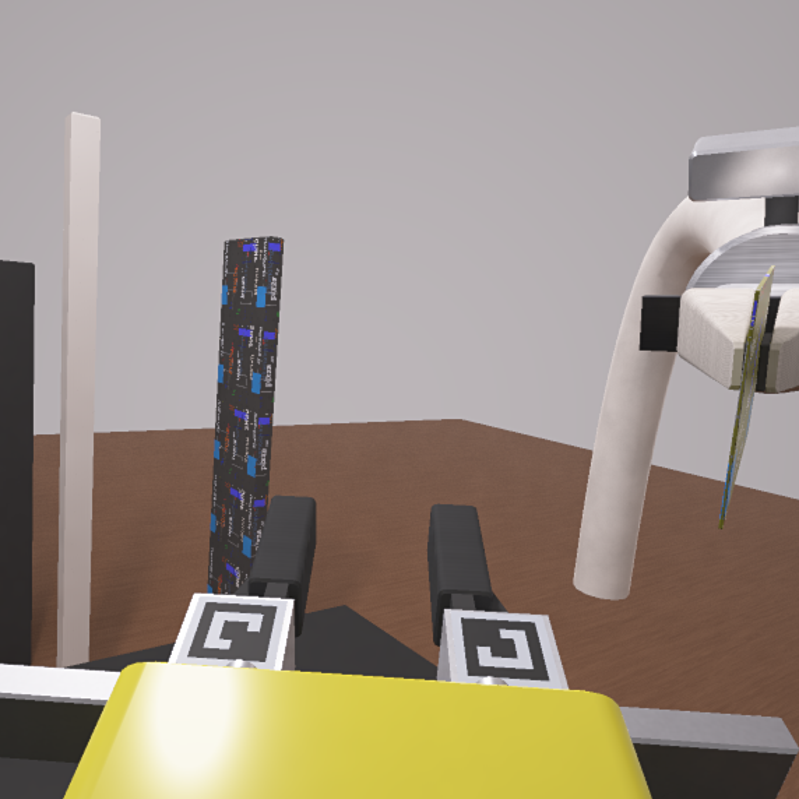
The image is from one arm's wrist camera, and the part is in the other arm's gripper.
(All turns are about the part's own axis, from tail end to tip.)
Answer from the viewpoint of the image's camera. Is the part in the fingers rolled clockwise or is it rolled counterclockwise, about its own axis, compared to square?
clockwise
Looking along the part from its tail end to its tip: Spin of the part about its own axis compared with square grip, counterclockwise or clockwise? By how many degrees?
3 deg counterclockwise
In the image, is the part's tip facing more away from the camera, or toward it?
toward
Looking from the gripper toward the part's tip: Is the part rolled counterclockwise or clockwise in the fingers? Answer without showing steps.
counterclockwise
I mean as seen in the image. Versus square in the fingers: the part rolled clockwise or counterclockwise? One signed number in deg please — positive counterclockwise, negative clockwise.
-3
